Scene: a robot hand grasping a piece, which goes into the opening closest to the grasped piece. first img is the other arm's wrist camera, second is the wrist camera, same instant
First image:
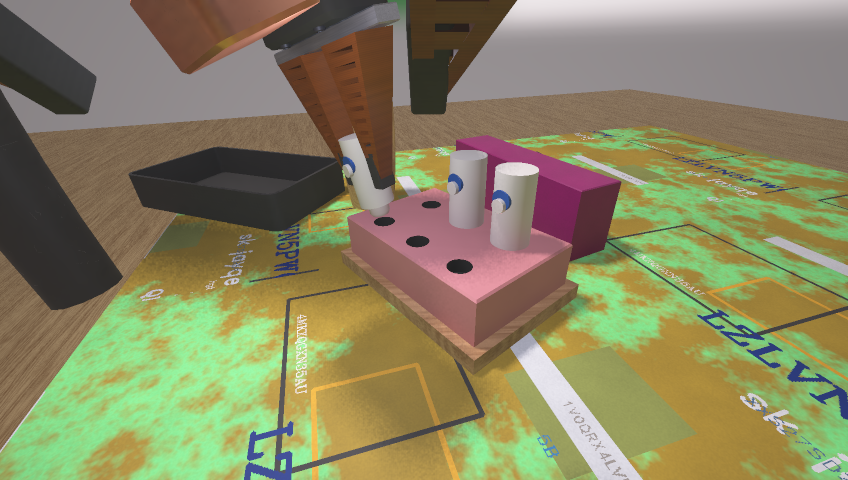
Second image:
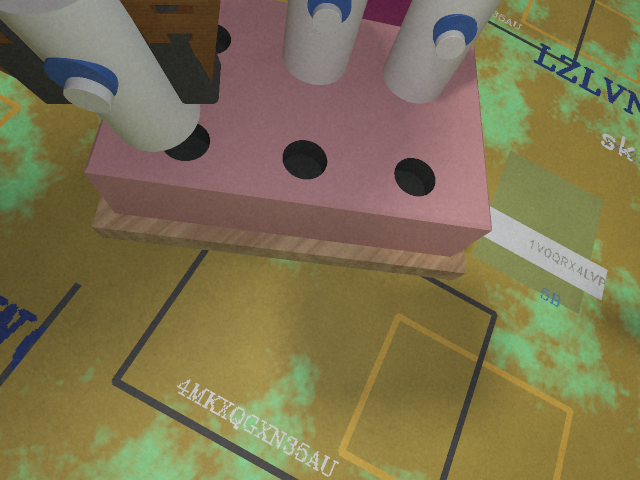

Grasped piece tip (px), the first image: (380, 213)
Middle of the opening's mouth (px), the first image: (384, 221)
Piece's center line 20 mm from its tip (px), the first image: (370, 179)
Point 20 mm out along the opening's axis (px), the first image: (381, 187)
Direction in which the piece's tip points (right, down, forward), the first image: [0.23, 0.87, 0.44]
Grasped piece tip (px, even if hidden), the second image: (169, 128)
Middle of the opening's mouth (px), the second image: (185, 140)
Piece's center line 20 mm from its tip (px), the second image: (128, 73)
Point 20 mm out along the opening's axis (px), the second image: (170, 82)
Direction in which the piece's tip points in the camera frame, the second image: [0.00, 0.23, 0.97]
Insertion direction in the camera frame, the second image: [-0.17, 0.34, 0.92]
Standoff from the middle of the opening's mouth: 4 mm
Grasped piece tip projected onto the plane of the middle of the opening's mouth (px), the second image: (171, 137)
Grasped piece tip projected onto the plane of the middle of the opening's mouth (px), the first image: (381, 219)
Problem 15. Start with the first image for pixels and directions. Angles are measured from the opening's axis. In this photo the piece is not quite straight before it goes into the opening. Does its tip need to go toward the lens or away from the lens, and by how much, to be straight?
Away from the lens, 4°
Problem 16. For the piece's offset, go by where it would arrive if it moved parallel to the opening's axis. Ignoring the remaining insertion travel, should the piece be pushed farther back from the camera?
No.
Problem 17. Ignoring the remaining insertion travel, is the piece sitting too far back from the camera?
Yes.
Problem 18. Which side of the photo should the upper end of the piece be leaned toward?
The right.
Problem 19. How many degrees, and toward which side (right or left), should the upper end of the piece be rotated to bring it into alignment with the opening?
11° to the right
